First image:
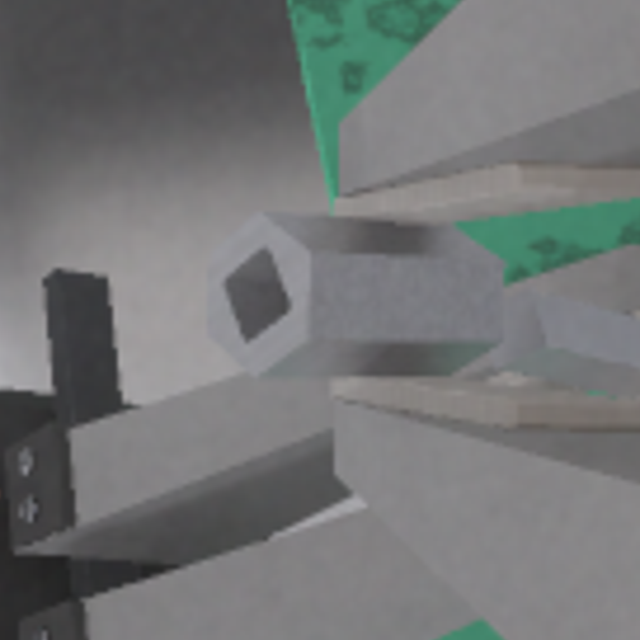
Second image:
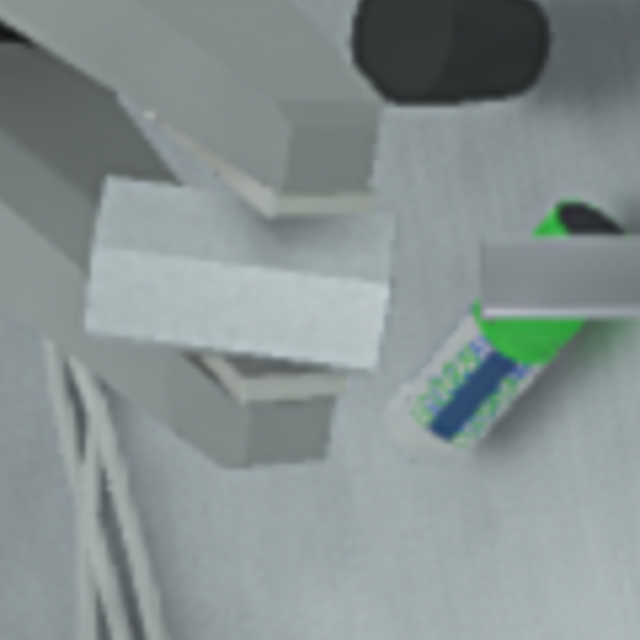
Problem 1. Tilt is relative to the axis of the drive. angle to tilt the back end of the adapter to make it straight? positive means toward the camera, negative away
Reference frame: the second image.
-3.3°
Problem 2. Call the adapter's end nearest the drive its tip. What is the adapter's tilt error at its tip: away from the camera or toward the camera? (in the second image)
The tip is off by 3.3° away from the camera.
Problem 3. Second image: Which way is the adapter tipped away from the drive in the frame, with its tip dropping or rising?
dropping
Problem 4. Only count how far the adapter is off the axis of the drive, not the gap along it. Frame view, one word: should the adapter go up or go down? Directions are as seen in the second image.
up
